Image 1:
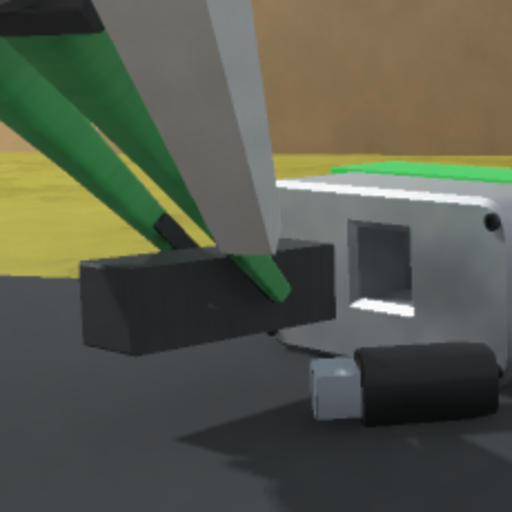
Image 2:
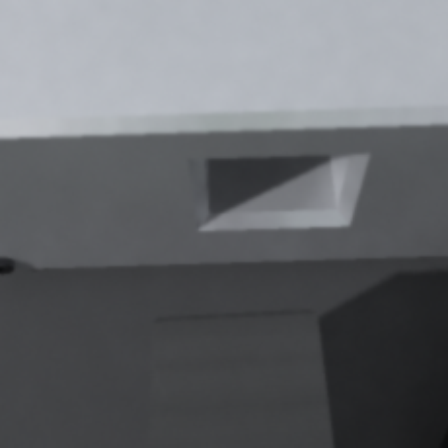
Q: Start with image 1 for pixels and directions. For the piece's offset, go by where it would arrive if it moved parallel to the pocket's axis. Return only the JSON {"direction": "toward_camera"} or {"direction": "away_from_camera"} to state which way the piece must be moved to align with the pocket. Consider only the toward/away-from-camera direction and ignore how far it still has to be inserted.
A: {"direction": "toward_camera"}
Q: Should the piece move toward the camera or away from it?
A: toward
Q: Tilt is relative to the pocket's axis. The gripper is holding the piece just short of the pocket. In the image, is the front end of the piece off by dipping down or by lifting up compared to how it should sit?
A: down
